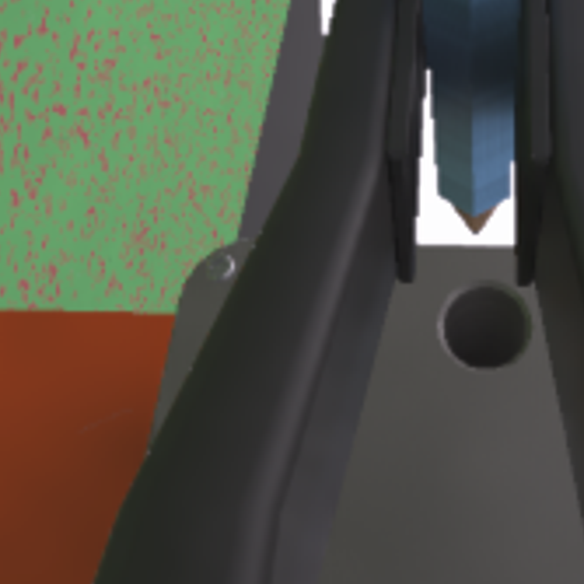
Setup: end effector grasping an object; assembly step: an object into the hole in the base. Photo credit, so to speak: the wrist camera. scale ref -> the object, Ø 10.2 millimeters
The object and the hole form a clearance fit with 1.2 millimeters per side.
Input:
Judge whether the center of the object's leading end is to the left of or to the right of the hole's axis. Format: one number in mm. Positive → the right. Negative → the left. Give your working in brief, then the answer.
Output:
Leading end at (475, 233), hole at (485, 324)
Gap along the axis ≈ 28.4 mm
Pushed straight in, it lands at (471, 322)
Its miss has a component of 13.4 px to the left
Scale that way ≈ 6.71 px/mm
Offset = 13.4 / 6.71 = 2.0 mm
So: -2.0
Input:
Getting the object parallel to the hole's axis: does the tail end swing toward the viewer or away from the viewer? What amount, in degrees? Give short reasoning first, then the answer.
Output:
Leading end at (475, 233)
30 mm back along its center line: (473, 105)
If it were straight, that would be at (481, 103)
The difference has a component of 2.2 px toward the viewer
At about 7.81 px/mm, that's 2.2 / 7.81 = 0.3 mm
Its tail end leans asin(0.3 / 30) = 1° that way, so its leading end points away from the viewer
So: Away, 1°
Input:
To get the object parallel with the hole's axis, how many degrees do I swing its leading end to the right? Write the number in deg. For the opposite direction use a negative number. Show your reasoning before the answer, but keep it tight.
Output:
Leading end at (475, 233)
30 mm back along its center line: (473, 105)
If it were straight, that would be at (481, 103)
The difference has a component of 7.4 px to the left
At about 9.25 px/mm, that's 7.4 / 9.25 = 0.8 mm
Its tail end leans asin(0.8 / 30) = 2° that way, so its leading end points to the right
So: -2
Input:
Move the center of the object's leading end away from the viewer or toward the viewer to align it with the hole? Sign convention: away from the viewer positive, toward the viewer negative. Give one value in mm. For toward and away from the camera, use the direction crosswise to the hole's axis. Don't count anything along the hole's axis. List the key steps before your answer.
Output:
Leading end at (475, 233), hole at (485, 324)
Gap along the axis ≈ 28.4 mm
Pushed straight in, it lands at (471, 322)
Its miss has a component of 1.7 px away from the viewer
Scale that way ≈ 6.61 px/mm
Offset = 1.7 / 6.61 = 0.3 mm
So: -0.3
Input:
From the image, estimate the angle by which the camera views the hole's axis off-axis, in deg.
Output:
22°
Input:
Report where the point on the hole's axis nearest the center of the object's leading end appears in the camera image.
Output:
(490, 235)
